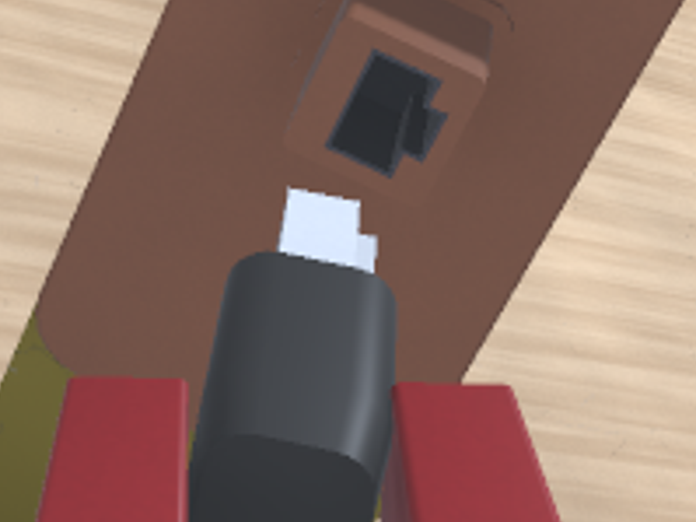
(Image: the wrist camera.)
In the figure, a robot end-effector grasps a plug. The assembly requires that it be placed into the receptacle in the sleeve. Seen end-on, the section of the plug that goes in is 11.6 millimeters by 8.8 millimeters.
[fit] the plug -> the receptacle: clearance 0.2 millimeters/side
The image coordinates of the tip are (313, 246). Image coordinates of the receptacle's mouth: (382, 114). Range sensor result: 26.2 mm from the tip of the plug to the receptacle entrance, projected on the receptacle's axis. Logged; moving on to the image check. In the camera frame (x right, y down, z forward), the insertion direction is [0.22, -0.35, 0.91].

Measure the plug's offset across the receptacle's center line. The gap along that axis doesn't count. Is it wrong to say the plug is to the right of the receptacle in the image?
Yes

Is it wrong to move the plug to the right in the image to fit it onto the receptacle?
No

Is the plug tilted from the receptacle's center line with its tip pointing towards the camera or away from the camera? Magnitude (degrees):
0.7° towards

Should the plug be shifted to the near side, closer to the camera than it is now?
Yes

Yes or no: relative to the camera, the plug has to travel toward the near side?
Yes

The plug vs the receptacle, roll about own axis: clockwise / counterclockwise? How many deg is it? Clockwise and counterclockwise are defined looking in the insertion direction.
13.2° counterclockwise

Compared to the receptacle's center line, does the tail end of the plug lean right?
Yes
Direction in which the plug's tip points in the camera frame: [0.14, -0.38, 0.91]
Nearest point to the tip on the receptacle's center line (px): (351, 232)
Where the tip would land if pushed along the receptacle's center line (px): (348, 127)
